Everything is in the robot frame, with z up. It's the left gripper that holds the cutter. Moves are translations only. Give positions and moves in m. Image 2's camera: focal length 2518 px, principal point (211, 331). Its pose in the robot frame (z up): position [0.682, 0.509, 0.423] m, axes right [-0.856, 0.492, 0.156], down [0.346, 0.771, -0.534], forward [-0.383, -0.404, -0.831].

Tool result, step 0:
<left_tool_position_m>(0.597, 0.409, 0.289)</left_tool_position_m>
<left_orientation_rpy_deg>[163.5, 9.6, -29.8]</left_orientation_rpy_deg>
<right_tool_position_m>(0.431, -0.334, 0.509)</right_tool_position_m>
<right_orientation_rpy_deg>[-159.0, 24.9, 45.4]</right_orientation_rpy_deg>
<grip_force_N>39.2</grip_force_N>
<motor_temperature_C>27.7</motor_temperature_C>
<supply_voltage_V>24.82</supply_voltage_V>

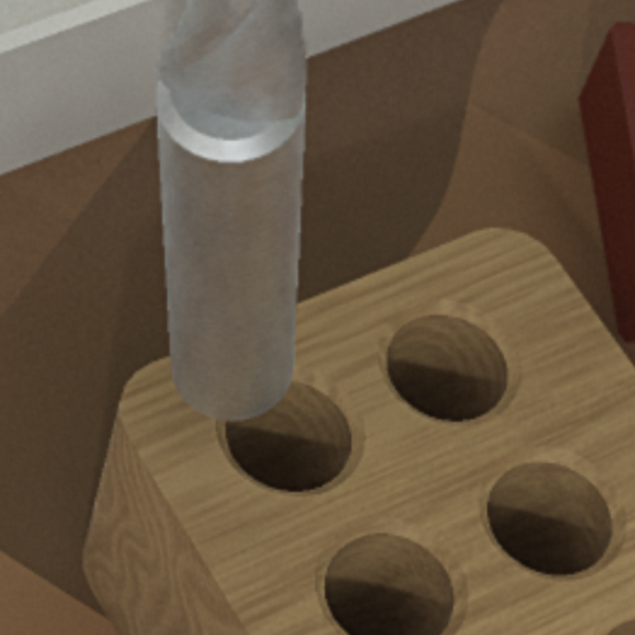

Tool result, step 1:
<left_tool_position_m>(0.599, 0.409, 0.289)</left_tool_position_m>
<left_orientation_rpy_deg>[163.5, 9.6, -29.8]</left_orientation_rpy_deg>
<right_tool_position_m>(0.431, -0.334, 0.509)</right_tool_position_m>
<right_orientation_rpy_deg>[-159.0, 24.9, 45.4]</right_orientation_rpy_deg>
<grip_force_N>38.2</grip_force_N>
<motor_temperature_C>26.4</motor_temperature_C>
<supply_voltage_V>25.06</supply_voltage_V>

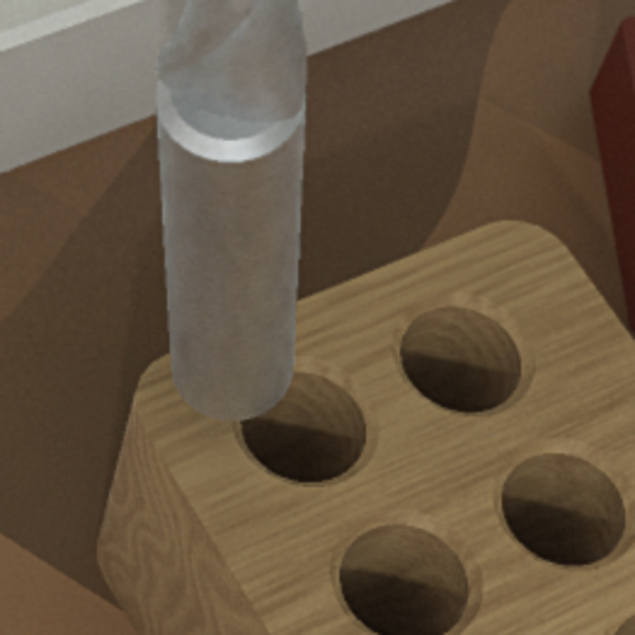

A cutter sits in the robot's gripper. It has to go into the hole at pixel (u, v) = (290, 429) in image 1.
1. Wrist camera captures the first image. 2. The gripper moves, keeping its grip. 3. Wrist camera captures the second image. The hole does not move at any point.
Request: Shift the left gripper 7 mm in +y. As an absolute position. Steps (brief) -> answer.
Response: Now at (0.599, 0.409, 0.289)
Move by (0.000, 0.007, 0.000)
x: 0.599 + 0.000 = 0.599
y: 0.409 + 0.007 = 0.416
z: 0.289 + 0.000 = 0.289
Answer: (0.599, 0.416, 0.289)

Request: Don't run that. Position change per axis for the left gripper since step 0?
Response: (0.002, 0.000, 0.000)
